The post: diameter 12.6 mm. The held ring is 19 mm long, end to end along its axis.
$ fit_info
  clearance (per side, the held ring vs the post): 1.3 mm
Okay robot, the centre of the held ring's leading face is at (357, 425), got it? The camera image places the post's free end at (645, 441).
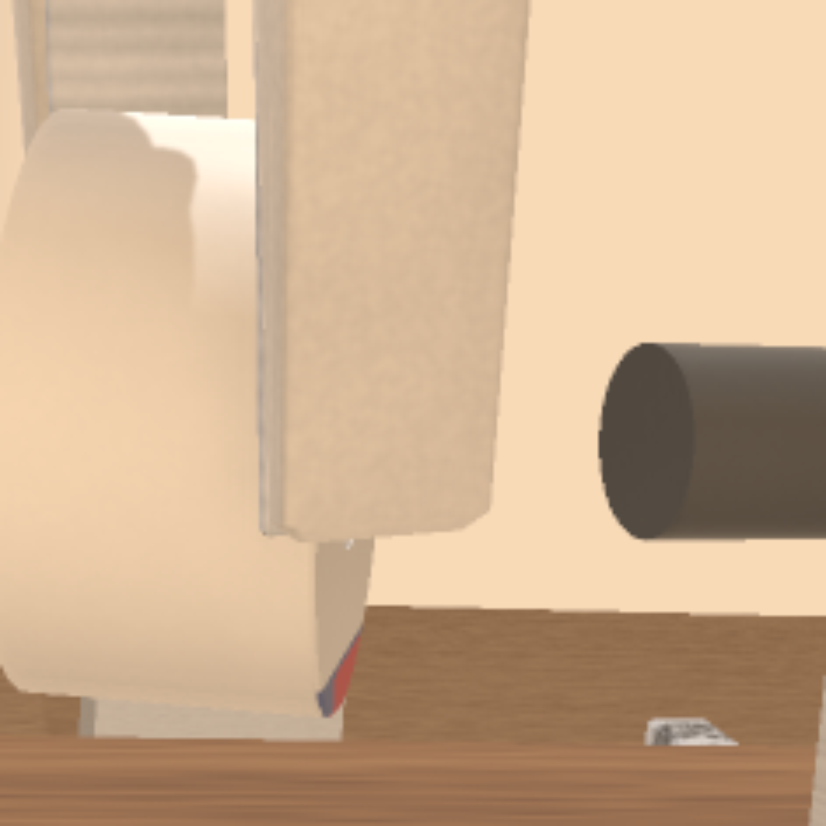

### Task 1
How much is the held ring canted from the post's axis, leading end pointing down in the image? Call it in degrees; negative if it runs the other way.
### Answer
4
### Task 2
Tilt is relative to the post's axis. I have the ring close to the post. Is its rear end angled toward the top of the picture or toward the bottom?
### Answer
Top
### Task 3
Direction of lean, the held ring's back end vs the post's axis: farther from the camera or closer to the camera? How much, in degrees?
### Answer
farther, 29°
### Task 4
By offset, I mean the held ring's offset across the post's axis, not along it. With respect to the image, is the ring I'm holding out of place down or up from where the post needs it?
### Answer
up
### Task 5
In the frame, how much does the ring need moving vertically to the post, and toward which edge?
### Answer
0.7 mm, toward the bottom edge
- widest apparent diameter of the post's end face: 197 px
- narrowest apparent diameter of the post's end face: 95 px
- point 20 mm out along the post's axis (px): (357, 438)
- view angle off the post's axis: 61°
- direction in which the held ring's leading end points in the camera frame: [0.99, 0.08, -0.10]
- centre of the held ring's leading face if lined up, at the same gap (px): (366, 438)
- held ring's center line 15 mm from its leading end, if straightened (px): (125, 422)
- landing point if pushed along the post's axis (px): (634, 429)
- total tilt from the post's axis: 29°
